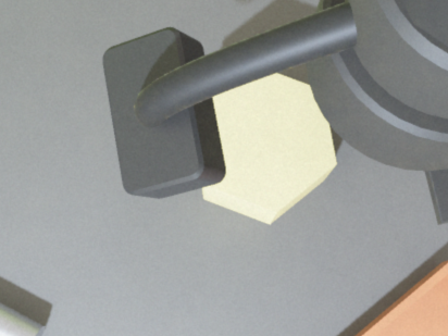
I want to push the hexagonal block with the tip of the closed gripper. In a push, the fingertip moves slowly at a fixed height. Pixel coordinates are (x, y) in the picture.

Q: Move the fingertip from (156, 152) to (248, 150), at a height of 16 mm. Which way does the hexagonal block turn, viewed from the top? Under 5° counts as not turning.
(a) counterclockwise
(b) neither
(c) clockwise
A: b

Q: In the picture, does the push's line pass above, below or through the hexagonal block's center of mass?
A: Through it

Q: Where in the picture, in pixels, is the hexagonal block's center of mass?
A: (260, 146)

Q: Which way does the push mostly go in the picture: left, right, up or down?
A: right
